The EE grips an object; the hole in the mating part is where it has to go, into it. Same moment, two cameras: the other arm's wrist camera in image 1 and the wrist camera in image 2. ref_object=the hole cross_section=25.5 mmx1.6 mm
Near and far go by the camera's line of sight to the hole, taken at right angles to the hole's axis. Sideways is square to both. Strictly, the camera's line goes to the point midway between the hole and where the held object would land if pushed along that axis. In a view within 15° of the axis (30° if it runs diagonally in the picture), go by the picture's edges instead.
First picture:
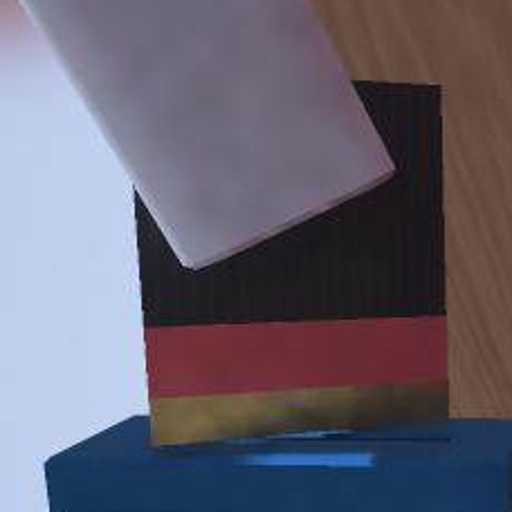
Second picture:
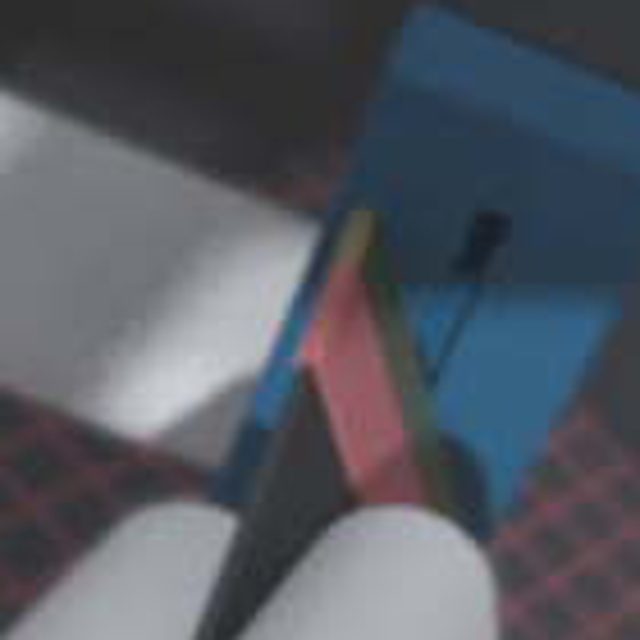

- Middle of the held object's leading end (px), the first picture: (308, 431)
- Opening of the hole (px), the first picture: (306, 436)
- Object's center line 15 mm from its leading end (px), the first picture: (300, 263)
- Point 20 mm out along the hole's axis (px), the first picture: (291, 211)
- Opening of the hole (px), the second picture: (418, 379)
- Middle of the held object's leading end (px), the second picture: (415, 388)
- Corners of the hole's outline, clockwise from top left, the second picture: (479, 212), (512, 224), (364, 525), (335, 515)
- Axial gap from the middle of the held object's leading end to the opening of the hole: 0 mm
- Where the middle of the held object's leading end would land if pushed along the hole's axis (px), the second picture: (417, 382)
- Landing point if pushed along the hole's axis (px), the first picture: (309, 436)
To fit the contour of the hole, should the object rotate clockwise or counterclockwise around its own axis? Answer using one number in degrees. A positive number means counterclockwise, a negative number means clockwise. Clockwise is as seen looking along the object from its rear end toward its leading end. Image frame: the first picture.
-27
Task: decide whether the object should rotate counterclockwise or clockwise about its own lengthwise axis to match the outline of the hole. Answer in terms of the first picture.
Clockwise
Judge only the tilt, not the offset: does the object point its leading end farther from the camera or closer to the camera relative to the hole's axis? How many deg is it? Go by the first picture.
Closer, 2 degrees
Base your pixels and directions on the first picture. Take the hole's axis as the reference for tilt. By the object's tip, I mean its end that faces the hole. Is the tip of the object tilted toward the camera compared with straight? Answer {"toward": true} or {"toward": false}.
{"toward": true}
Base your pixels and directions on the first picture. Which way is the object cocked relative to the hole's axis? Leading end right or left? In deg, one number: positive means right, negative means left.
-1
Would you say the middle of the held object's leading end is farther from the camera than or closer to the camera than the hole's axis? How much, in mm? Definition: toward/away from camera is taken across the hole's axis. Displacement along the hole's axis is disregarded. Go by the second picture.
0 mm
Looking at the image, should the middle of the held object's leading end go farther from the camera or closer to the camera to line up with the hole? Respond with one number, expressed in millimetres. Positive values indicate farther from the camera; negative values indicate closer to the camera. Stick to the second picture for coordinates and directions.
0
